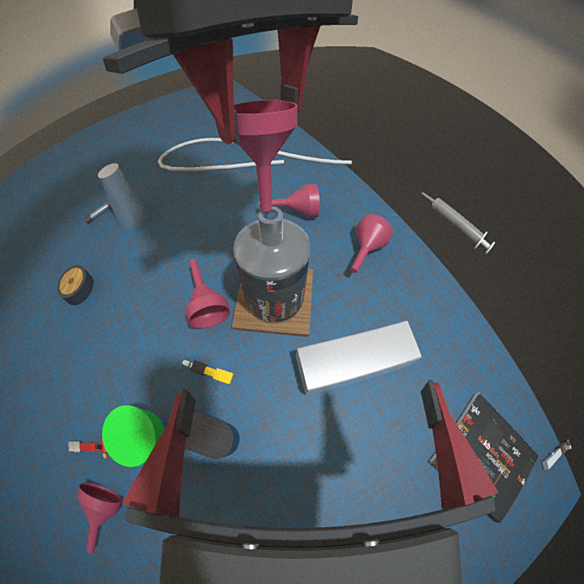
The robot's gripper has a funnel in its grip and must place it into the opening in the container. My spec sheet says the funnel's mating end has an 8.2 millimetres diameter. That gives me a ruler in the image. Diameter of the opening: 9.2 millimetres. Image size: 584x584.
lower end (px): (266, 208)
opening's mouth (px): (270, 214)
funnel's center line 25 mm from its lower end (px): (263, 170)
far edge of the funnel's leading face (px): (266, 205)
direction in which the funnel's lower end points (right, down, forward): [0.02, 0.66, 0.75]
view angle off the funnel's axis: 59°
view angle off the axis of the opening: 45°
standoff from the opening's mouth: 3 mm
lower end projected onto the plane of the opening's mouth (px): (266, 211)
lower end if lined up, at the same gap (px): (270, 211)
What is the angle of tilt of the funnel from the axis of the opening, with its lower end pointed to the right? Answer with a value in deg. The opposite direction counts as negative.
1
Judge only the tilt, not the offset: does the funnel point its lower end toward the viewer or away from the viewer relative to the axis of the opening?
toward
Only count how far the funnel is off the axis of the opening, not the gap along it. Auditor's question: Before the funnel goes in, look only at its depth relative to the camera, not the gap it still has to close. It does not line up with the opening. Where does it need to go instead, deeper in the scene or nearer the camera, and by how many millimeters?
Nearer the camera, 3 mm
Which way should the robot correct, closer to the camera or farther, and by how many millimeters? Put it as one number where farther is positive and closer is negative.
-3 mm
